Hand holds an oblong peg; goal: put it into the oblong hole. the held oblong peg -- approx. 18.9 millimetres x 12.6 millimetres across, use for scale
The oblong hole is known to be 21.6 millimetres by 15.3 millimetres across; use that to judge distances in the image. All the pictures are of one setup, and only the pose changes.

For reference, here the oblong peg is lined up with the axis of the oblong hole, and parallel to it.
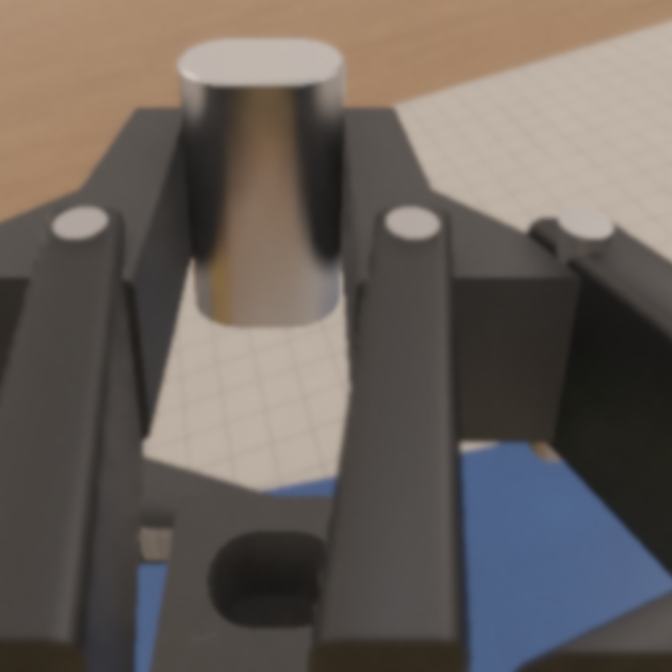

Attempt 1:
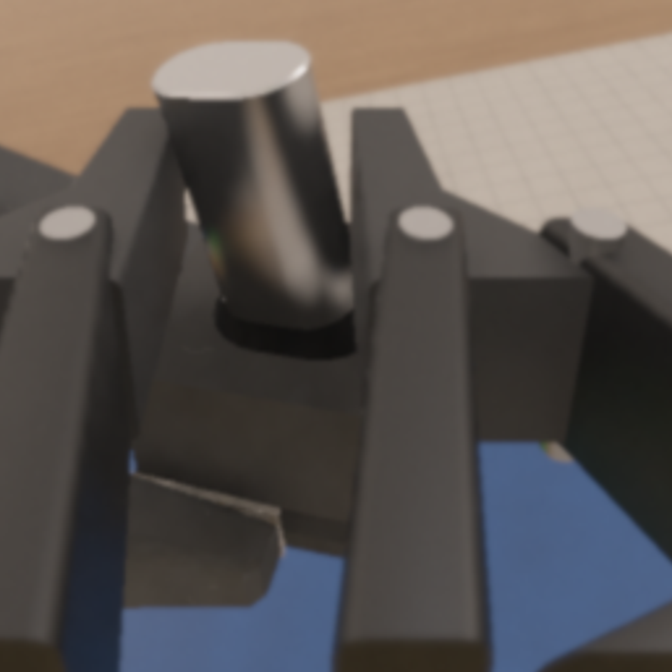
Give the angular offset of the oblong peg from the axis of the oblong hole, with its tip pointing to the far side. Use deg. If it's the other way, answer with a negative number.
2
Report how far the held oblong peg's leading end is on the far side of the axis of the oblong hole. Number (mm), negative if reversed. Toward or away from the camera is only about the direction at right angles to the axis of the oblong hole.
2
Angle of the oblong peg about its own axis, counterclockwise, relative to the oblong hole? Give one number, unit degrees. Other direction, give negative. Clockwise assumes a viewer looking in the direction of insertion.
-10
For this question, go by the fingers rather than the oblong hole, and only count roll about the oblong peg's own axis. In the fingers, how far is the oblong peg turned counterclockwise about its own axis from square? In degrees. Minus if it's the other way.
-22
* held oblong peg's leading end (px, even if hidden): (291,291)

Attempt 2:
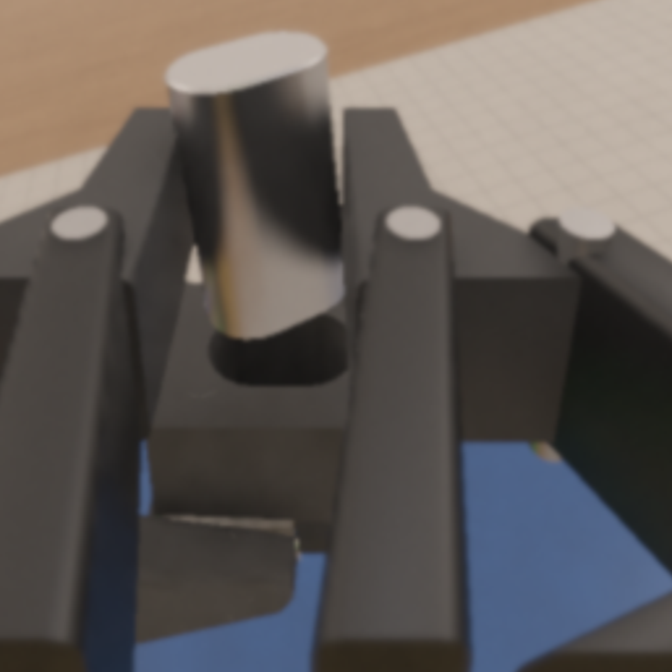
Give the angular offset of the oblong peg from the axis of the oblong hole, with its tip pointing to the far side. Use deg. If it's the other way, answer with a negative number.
-1
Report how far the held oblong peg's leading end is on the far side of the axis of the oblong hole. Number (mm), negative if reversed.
-7
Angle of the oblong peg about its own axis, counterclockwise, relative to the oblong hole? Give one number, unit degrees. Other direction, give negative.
28
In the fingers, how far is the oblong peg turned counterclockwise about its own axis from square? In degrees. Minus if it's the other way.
28
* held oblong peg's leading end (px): (278,295)

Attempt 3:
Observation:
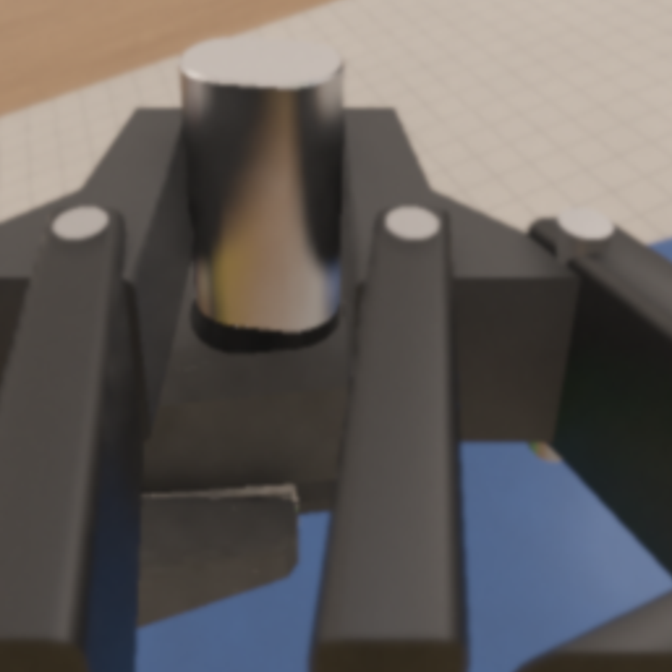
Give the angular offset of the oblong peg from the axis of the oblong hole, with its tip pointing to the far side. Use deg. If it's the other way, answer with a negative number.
-4
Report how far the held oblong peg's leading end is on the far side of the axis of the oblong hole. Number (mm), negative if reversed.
-5
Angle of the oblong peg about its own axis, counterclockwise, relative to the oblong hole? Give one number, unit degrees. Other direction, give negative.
-16
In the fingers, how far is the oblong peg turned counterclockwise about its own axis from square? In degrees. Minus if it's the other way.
-9
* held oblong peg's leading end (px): (267,295)

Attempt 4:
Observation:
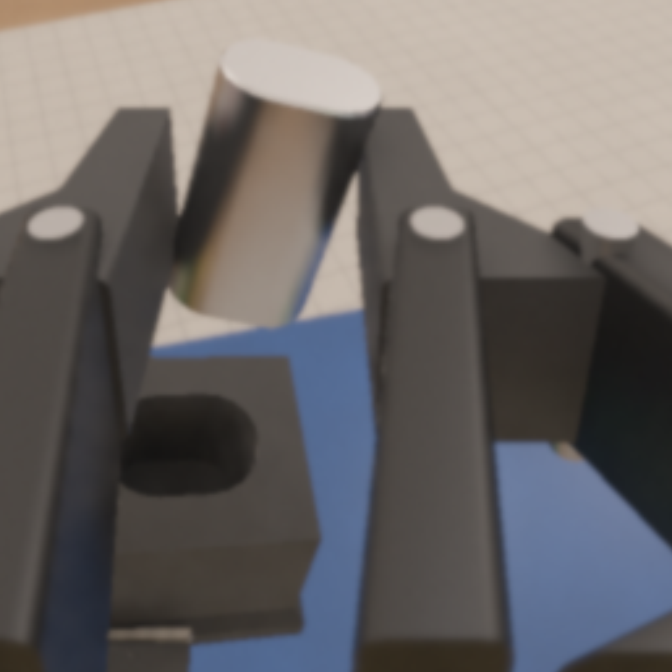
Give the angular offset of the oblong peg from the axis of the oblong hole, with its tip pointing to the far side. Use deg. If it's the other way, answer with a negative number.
-1
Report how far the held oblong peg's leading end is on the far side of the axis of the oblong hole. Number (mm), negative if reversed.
6
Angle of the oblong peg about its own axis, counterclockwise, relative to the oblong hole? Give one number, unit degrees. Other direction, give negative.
-11
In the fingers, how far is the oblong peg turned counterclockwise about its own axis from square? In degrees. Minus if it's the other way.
-1
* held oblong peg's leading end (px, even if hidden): (236,286)

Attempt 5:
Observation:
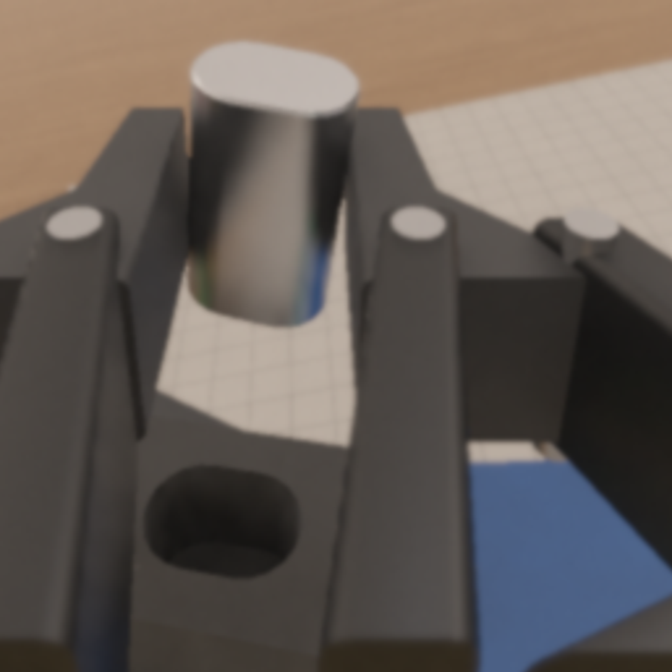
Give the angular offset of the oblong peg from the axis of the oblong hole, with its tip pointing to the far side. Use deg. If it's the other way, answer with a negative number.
9
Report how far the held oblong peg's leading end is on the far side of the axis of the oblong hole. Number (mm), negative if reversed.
11
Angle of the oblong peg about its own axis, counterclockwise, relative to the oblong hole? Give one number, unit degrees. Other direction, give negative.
-1
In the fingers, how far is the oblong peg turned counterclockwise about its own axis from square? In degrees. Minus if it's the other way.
-11
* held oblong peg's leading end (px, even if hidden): (257,286)

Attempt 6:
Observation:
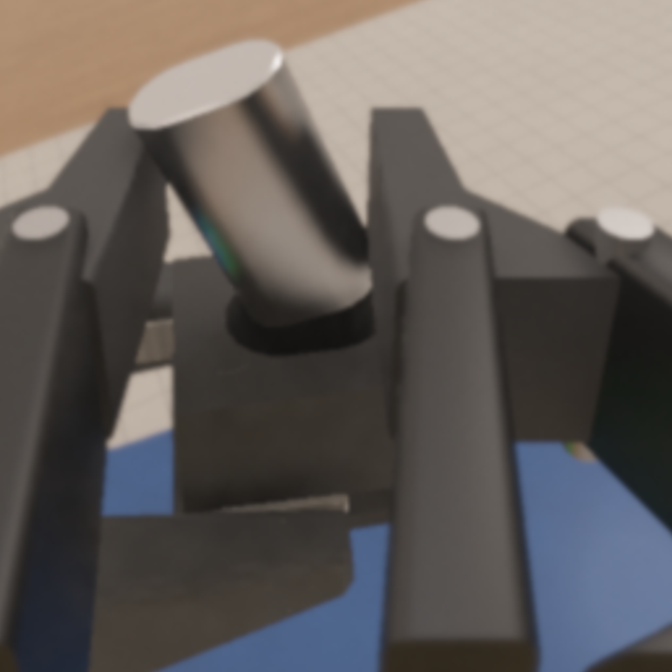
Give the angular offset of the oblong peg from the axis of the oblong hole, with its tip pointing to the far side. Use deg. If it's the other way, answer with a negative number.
7
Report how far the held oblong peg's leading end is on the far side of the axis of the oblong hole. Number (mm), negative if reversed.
0
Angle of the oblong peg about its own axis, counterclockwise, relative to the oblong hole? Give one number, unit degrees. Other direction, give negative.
-10
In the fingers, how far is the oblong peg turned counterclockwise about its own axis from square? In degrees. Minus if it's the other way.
1
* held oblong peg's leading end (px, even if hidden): (313,282)

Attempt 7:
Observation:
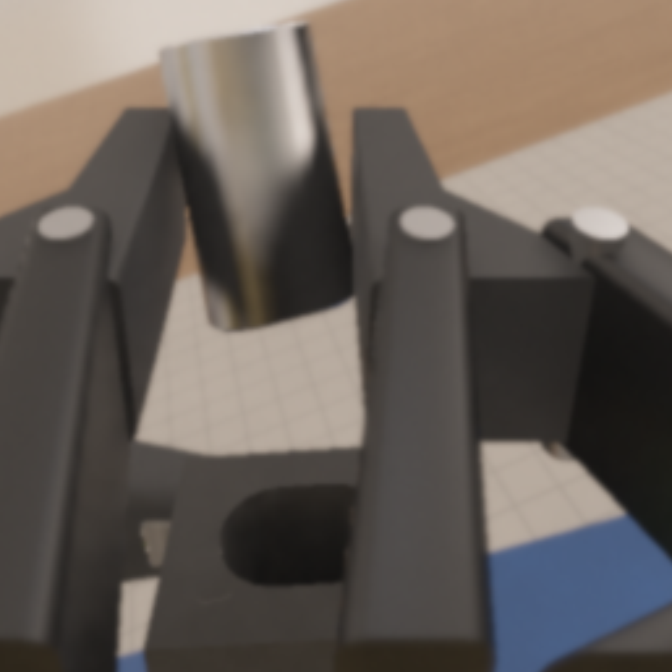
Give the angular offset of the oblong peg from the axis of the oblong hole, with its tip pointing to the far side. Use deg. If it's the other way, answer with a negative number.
-14
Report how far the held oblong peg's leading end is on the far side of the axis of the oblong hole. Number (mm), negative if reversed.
4
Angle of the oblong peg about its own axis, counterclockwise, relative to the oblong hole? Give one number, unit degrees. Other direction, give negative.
16
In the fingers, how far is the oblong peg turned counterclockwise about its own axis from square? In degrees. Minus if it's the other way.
14
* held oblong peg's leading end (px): (285,306)
